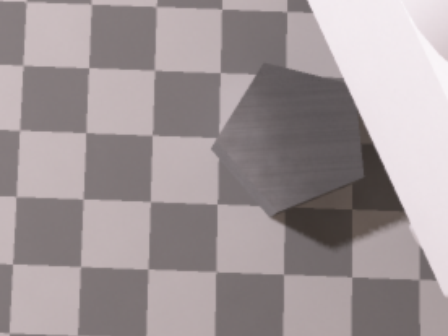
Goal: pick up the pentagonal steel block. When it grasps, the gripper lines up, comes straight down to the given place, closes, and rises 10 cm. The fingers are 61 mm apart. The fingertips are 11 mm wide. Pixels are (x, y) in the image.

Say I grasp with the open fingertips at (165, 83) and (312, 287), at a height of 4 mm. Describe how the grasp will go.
It's held firmly, and lifts cleanly.
